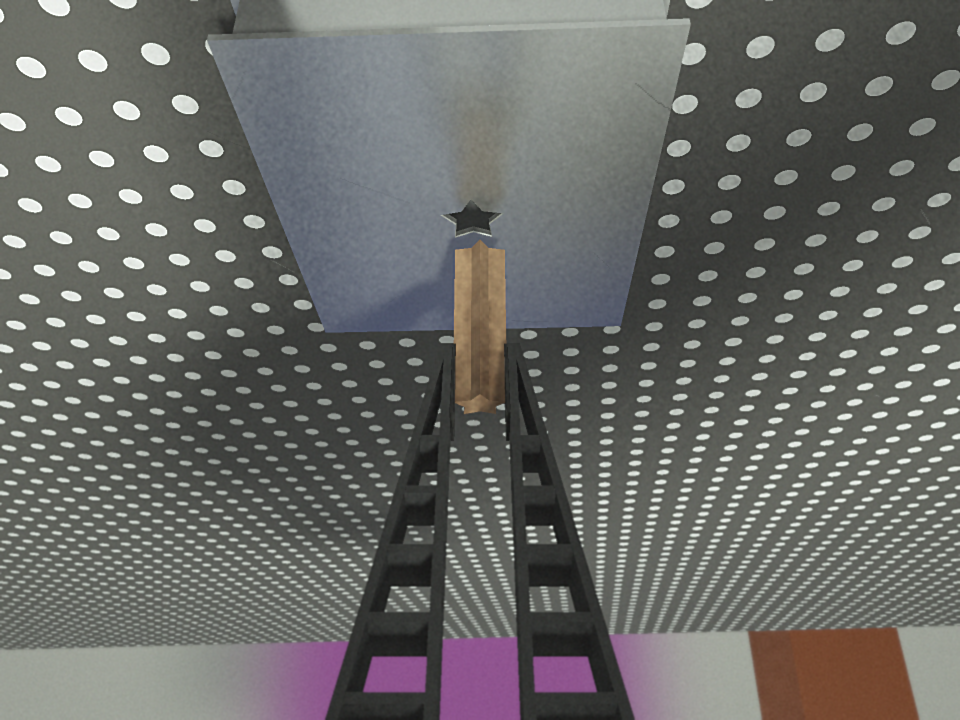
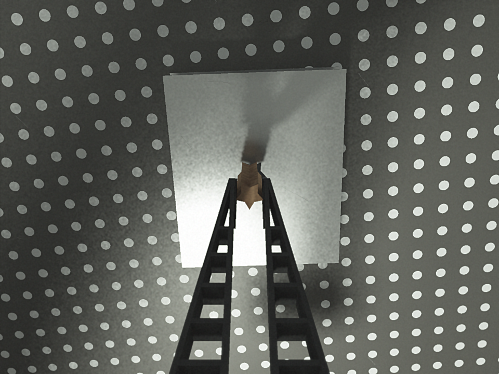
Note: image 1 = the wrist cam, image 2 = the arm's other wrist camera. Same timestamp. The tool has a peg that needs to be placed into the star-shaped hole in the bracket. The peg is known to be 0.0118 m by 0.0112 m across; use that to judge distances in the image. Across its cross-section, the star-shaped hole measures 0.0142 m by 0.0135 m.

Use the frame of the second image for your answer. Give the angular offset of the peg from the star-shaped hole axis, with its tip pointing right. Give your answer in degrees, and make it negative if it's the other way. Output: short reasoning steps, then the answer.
Tip at (249, 171)
30 mm back along its center line: (249, 189)
If it were straight, that would be at (249, 192)
The difference has a component of 0.3 px right
At about 2.32 px/mm, that's 0.3 / 2.32 = 0.1 mm
Its rear end leans asin(0.1 / 30) = 0° that way
Answer: 0
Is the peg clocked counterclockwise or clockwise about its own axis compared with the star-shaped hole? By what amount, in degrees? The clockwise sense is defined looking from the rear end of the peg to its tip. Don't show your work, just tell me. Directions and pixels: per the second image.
Clockwise, 2 deg
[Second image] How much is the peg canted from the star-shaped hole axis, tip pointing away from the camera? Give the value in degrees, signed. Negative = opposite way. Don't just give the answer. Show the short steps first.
If it were straight, the peg would be seen about 17° from end-on
It's seen about 14° from end-on
Its rear end leans 17 - 14 = 3° toward the camera, so its tip points away from the camera
Answer: 3
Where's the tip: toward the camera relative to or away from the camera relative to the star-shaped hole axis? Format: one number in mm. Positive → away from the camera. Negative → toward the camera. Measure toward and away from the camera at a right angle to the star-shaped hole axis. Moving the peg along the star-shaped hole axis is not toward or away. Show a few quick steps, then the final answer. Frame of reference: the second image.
The second image: tip at (249, 171), star-shaped hole at (253, 173)
The first image: tip at (480, 254), star-shaped hole at (472, 220)
Let g be the gap along the axis, d the offset away from the second image's camera, and s the offset to the right in the second image
s ≈ -1.8 mm
In the second image it looks -1.0 mm out along the axis: 0.3 g + 0.95 d + 0.01 s = -1.0
In the first image it looks 7.9 mm out along the axis: 0.78 g - 0.63 d + 0.01 s = 7.9
Solving: g = 7.4 mm, d = -3.4 mm
Answer: -3.4
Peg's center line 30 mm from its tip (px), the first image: (480, 366)
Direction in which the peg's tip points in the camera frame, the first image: [0.00, -0.90, 0.44]
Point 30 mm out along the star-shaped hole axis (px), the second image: (253, 193)
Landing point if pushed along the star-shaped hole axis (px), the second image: (249, 167)
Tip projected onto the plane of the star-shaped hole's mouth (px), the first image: (479, 229)
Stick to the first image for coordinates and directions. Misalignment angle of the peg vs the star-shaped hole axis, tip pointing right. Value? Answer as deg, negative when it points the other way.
0
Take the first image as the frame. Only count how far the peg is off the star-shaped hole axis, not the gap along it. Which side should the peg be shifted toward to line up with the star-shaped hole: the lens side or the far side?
the lens side
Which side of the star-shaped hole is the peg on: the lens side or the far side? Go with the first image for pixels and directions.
the far side
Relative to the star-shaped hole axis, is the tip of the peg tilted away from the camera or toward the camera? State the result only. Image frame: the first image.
Toward
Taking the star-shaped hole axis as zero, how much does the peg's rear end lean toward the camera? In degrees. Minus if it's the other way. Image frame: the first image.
-3
